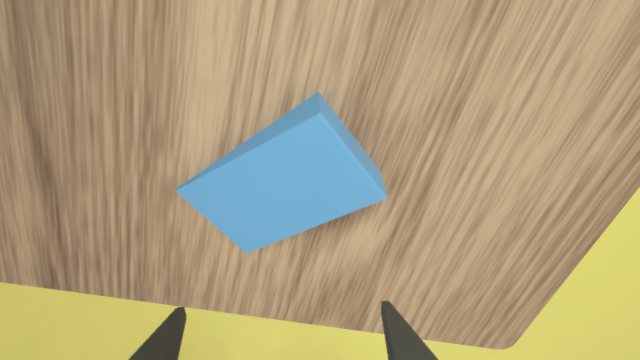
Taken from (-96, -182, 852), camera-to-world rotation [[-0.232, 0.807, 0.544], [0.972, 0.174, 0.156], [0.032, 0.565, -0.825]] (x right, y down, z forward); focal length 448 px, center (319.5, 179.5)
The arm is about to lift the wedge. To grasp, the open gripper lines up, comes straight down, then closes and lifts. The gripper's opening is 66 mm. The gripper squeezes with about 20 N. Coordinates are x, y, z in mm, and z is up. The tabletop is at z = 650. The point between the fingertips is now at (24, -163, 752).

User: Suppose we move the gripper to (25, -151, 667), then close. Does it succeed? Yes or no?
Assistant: No

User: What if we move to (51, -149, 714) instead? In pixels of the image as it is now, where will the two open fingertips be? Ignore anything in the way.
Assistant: (232, 285) and (381, 281)

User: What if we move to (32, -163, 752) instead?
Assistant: (184, 326) and (373, 320)
